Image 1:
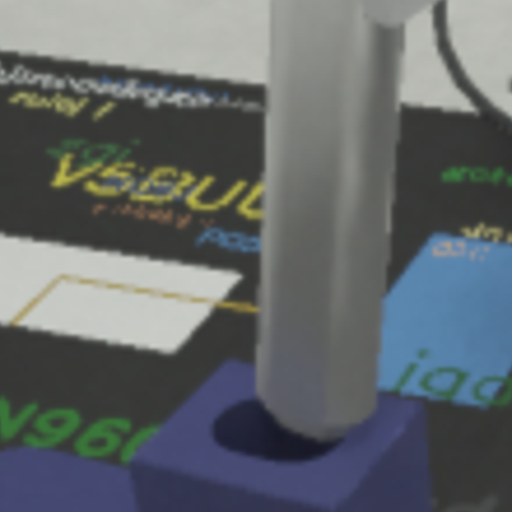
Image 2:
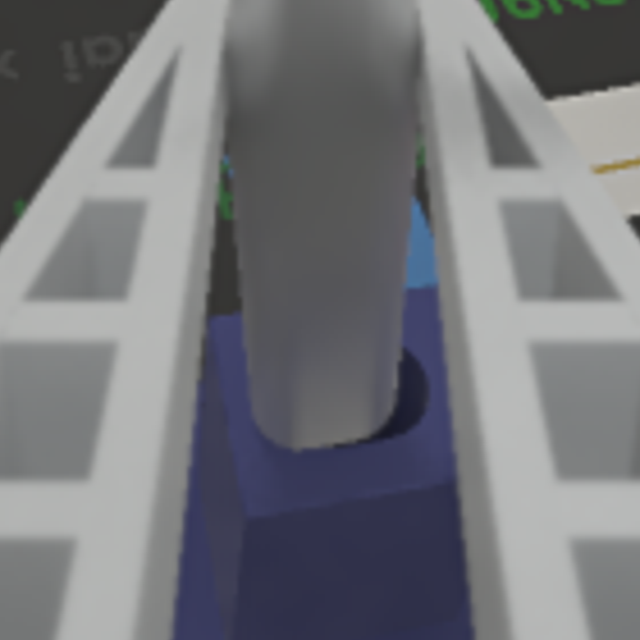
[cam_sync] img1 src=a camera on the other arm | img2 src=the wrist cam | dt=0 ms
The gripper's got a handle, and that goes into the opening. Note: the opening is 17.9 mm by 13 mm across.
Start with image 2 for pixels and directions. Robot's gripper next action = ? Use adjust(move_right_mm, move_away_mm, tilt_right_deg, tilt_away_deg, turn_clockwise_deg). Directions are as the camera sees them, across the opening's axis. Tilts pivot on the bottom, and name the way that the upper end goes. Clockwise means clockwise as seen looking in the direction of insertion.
adjust(2.9, 3.7, 4, 7, -2)

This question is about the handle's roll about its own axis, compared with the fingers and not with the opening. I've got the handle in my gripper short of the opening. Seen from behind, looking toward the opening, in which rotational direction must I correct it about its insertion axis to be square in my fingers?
Clockwise

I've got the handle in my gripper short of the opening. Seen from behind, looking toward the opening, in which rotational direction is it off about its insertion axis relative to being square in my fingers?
Counter-clockwise
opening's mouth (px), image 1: [278, 429]
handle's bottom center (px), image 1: [314, 421]
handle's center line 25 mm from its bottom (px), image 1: [324, 251]
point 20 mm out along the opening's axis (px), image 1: [262, 296]
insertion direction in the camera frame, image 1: [0.02, 0.83, 0.56]
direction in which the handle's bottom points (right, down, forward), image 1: [-0.11, 0.85, 0.52]
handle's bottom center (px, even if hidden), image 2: [323, 410]
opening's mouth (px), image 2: [353, 390]
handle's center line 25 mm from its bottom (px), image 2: [323, 302]
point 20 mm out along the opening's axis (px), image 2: [372, 287]
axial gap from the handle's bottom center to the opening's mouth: 0.7 mm
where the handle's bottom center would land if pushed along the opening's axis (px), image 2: [322, 414]
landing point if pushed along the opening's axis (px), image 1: [315, 426]
